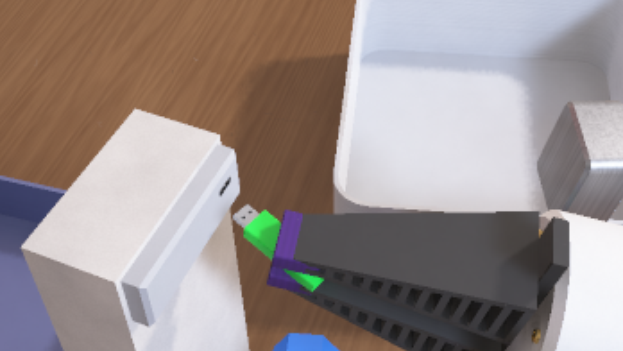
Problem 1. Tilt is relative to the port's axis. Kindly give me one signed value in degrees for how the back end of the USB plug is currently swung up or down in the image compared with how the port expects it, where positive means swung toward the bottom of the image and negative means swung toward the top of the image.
+20°
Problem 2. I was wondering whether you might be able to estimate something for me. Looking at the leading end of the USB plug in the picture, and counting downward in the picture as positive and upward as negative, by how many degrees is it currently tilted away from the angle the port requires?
-20°
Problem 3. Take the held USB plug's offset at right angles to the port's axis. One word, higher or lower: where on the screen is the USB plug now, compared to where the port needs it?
lower
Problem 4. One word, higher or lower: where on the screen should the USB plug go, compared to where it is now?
higher
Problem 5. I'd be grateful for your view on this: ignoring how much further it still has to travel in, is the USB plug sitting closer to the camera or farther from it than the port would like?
farther
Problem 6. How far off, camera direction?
3 mm too far from the camera.
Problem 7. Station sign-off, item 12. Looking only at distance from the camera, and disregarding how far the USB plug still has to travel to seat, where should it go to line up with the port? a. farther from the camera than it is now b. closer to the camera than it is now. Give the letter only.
b
